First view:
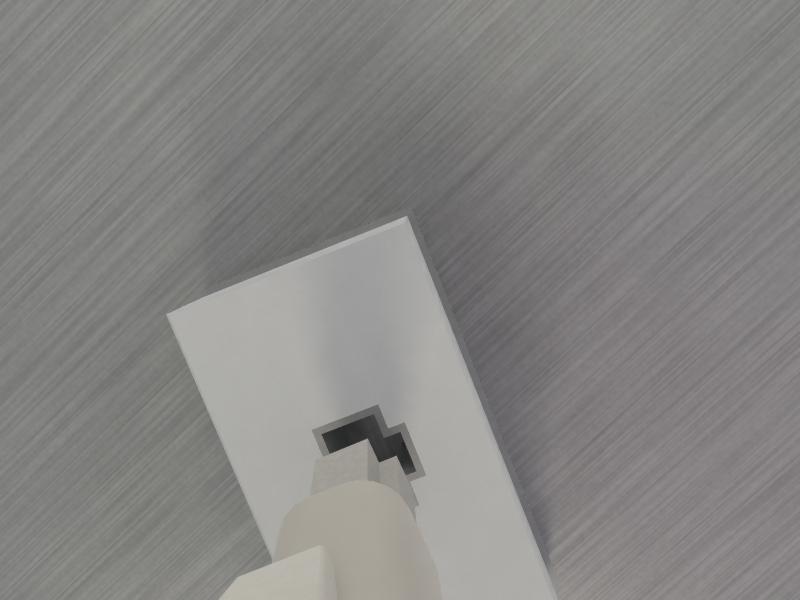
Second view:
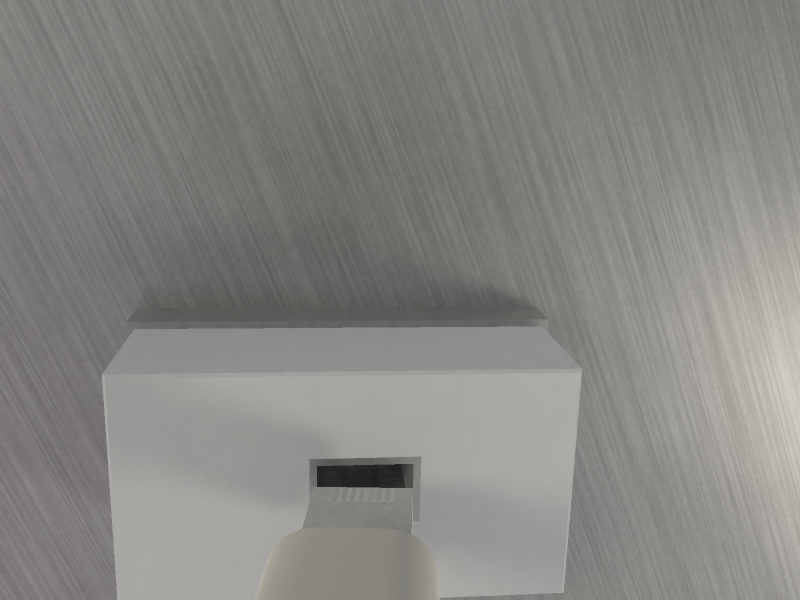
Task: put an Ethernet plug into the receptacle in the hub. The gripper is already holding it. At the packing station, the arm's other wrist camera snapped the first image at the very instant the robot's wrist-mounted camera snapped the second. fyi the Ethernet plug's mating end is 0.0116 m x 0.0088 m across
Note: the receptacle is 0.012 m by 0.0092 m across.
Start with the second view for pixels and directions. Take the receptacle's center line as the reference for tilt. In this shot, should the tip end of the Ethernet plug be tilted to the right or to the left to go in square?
It should be tilted to the left.
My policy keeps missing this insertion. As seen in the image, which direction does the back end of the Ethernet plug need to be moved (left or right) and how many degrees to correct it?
Right, 8 degrees
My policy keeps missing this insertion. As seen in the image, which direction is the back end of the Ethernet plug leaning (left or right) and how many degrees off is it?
Left, 8 degrees
